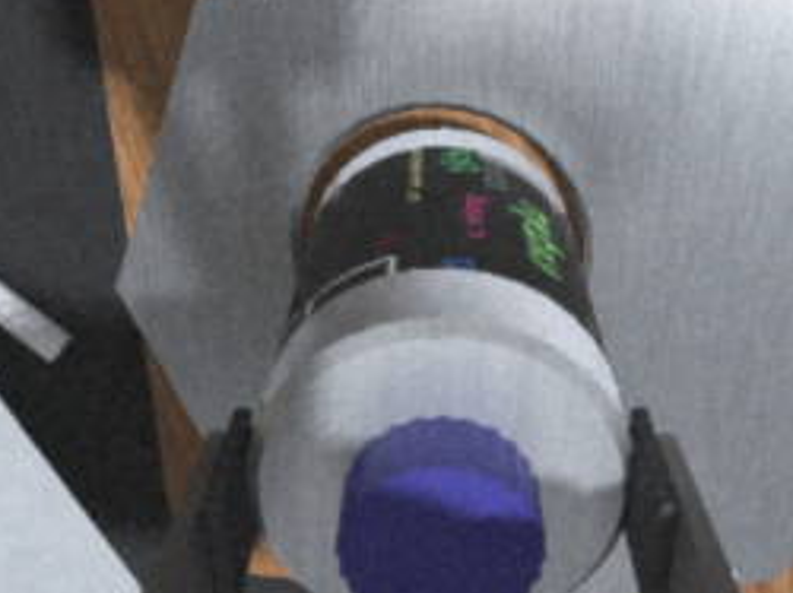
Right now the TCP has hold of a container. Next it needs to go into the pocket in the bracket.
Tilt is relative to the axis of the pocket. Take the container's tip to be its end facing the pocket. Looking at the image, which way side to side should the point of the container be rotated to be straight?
Right

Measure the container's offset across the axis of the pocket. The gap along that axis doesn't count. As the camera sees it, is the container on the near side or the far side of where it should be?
the near side
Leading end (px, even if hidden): (440, 252)
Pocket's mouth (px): (438, 253)
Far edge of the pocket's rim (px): (394, 368)
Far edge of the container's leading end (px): (403, 351)
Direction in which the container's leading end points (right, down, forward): [0.00, -0.48, 0.88]
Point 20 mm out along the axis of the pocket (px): (423, 291)
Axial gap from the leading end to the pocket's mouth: 9 mm
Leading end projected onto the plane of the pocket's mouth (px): (446, 237)
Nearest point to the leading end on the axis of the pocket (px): (432, 269)
